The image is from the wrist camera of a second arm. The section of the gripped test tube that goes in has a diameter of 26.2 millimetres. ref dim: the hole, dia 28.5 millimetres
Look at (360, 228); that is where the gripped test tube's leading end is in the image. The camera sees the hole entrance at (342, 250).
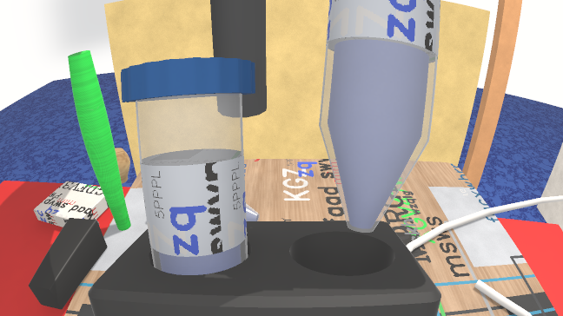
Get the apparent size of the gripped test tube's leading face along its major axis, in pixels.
26
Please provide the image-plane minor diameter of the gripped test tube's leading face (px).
8
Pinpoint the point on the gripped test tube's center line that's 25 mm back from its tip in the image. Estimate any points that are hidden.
(374, 126)
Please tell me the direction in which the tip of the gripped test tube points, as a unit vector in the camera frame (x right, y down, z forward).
[-0.08, 0.95, 0.29]
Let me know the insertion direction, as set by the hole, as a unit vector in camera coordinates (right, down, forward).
[0.02, 0.94, 0.33]
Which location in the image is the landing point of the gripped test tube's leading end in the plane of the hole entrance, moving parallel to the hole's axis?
(358, 258)
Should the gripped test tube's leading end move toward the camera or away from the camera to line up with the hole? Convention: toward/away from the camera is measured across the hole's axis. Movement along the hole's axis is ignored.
Away
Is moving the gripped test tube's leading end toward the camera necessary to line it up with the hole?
No
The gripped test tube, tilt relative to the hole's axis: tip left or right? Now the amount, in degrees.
5° left
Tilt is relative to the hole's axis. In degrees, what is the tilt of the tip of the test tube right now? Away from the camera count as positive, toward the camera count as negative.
-4°
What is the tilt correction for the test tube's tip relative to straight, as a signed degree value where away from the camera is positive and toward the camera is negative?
+4°
